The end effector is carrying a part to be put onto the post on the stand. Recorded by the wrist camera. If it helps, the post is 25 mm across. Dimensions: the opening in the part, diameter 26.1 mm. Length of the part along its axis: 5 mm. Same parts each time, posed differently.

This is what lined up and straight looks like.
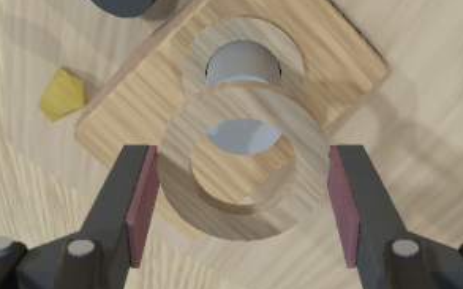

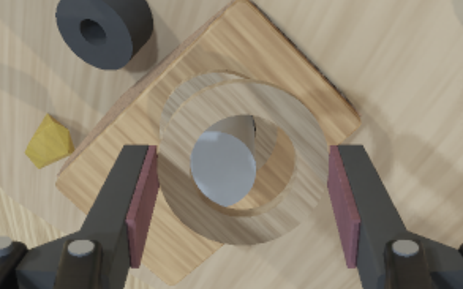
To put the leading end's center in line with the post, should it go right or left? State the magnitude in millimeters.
left, 7.6 mm

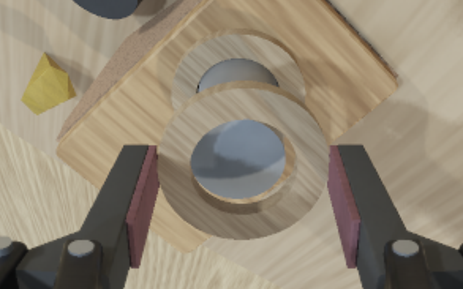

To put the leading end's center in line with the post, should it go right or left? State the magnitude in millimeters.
left, 1.3 mm

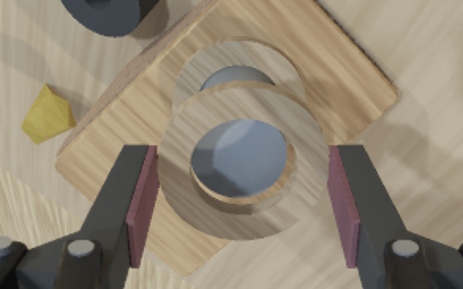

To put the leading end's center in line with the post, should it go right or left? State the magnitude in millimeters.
left, 1.1 mm

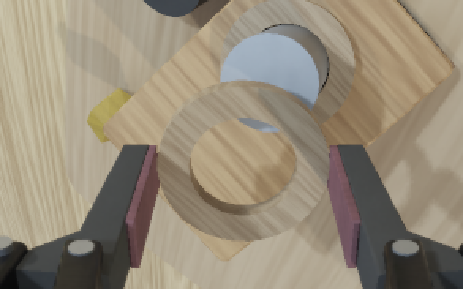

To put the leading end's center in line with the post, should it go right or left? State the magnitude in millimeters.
right, 5.4 mm

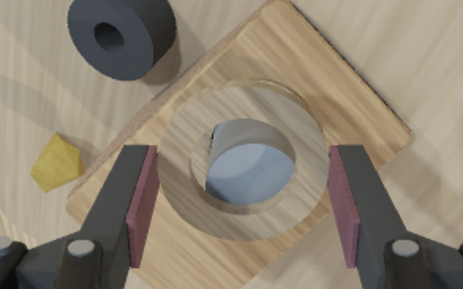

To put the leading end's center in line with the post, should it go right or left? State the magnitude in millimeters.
right, 2.6 mm

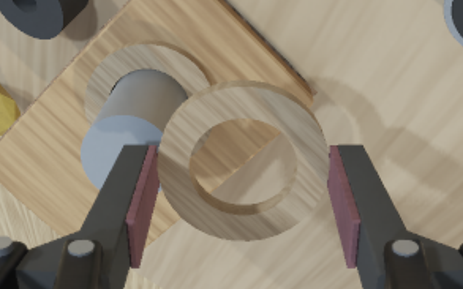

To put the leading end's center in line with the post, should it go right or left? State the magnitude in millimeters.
left, 28.6 mm

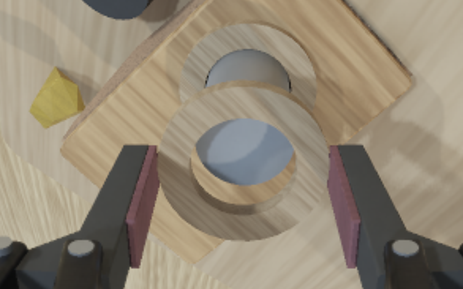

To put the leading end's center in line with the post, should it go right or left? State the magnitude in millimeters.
right, 0.1 mm
